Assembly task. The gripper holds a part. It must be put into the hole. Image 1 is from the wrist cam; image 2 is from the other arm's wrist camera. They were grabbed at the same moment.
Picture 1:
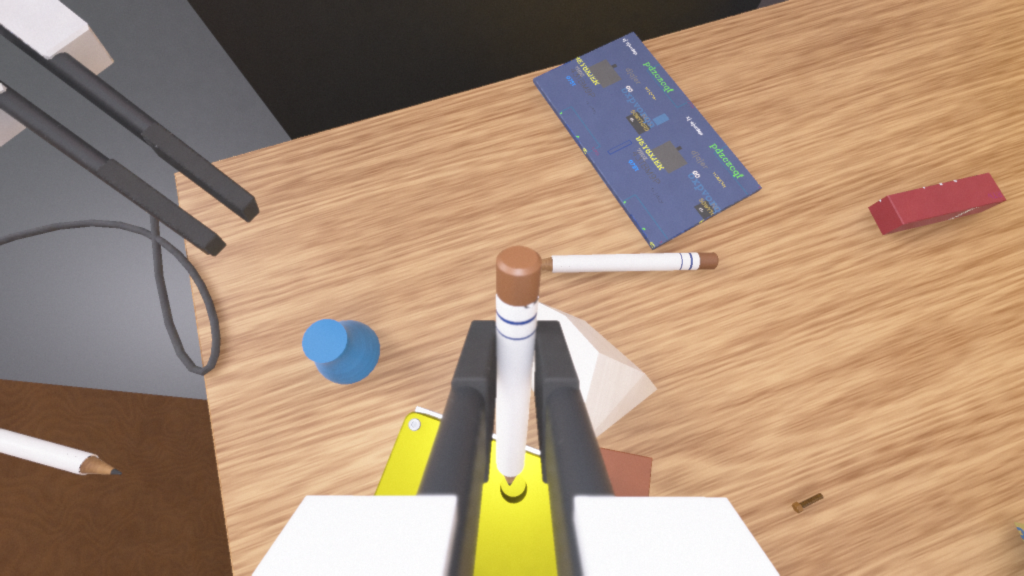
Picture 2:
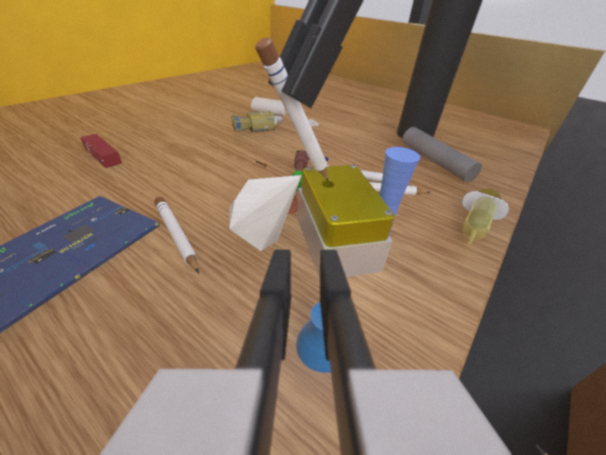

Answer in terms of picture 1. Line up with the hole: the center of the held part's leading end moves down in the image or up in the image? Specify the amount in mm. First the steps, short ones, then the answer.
Leading end at [509, 484], hole at [513, 488]
Gap along the axis ≈ 4.7 mm
Pushed straight in, it lands at [509, 483]
Its miss has a component of 5.1 px up in the image
Scale that way ≈ 2.61 px/mm
Offset = 5.1 / 2.61 = 2.0 mm
=> 2.0 mm down
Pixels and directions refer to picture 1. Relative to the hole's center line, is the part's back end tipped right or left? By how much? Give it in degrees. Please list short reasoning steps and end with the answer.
Leading end at [509, 484]
50 mm back along its center line: [512, 419]
If it were straight, that would be at [509, 504]
The difference has a component of 2.6 px right
At about 3.16 px/mm, that's 2.6 / 3.16 = 0.8 mm
Its back end leans asin(0.8 / 50) = 1° that way, so its leading end points left
=> 1° right
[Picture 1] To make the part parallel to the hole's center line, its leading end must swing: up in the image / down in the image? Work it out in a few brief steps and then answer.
Leading end at [509, 484]
50 mm back along its center line: [512, 419]
If it were straight, that would be at [509, 504]
The difference has a component of 83.3 px up in the image
At about 3.37 px/mm, that's 83.3 / 3.37 = 24.7 mm
Its back end leans asin(24.7 / 50) = 30° that way, so its leading end points down in the image
=> Up
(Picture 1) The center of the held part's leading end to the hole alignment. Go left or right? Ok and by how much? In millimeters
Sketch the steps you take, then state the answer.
Leading end at [509, 484], hole at [513, 488]
Gap along the axis ≈ 4.7 mm
Pushed straight in, it lands at [509, 483]
Its miss has a component of 4.0 px left
Scale that way ≈ 2.4 px/mm
Offset = 4.0 / 2.4 = 1.7 mm
=> 1.7 mm right
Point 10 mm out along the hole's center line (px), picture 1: [513, 491]
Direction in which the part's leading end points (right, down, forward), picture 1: [-0.02, 0.73, 0.68]
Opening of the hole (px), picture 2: [327, 184]
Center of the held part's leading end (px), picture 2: [327, 180]
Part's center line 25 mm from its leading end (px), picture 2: [318, 160]
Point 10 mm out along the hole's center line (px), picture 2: [329, 173]
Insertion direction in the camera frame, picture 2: [-0.06, 0.77, 0.63]
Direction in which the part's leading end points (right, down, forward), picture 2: [0.37, 0.53, 0.76]
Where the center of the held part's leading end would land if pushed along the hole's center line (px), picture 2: [327, 185]
